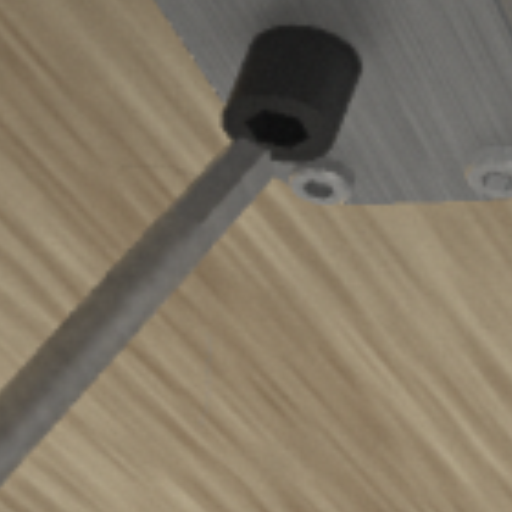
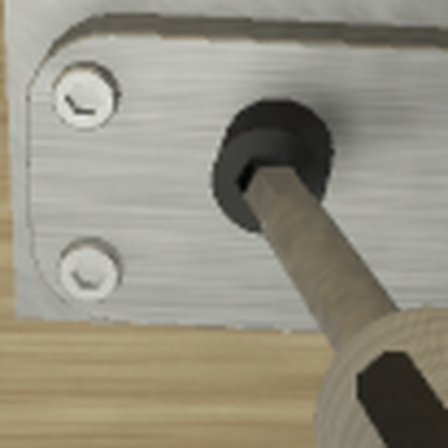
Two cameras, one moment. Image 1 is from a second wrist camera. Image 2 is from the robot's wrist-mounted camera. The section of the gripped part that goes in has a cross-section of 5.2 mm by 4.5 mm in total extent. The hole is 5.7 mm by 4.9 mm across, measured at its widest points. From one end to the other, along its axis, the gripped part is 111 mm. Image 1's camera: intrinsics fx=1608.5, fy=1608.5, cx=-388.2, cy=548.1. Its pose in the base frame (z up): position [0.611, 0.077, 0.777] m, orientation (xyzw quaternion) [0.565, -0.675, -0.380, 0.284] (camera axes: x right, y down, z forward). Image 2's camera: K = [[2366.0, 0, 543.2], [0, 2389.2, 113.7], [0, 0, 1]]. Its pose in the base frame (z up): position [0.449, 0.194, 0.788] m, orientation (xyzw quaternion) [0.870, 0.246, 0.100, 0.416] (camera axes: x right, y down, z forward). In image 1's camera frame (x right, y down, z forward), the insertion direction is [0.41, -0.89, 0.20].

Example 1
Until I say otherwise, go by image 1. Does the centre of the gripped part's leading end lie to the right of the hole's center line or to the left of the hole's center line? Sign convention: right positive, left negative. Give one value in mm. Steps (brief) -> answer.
Tip at (251, 158), hole at (277, 129)
Gap along the axis ≈ 3.6 mm
Pushed straight in, it lands at (265, 123)
Its miss has a component of 12.8 px left
Scale that way ≈ 12.06 px/mm
Offset = 12.8 / 12.06 = 1.1 mm
Answer: -1.1

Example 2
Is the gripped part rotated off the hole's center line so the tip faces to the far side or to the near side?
far side

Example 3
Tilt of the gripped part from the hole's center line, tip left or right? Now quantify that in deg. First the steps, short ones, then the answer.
Tip at (251, 158)
30 mm back along its center line: (39, 395)
If it were straight, that would be at (130, 463)
The difference has a component of 108.8 px left
At about 12.54 px/mm, that's 108.8 / 12.54 = 8.7 mm
Its tail end leans asin(8.7 / 30) = 17° that way, so its tip points right
Answer: right, 17°

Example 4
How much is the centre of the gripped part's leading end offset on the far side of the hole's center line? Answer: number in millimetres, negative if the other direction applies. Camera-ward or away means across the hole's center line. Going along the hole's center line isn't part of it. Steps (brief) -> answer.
Image 1: tip at (251, 158), hole at (277, 129)
Image 2: tip at (274, 192), hole at (268, 182)
Let g be the gap along the axis, d the offset away from image 1's camera, and s the offset to the right in image 1
s ≈ -1.1 mm
In image 1 it looks 2.8 mm out along the axis: 0.84 g + 0.55 d = 2.8
In image 2 it looks 0.7 mm across the axis (right is positive): -0.94 d - 0.33 s = 0.7
Solving: g = 3.6 mm, d = -0.4 mm
Answer: -0.4
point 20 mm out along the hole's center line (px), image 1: (198, 327)
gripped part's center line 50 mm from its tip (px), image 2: (399, 379)
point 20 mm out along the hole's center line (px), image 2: (237, 286)
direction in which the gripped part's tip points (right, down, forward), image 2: [-0.26, -0.20, 0.94]
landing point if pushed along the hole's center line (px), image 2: (279, 175)

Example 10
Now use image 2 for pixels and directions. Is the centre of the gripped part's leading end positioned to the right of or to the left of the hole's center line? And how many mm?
right, 0.7 mm
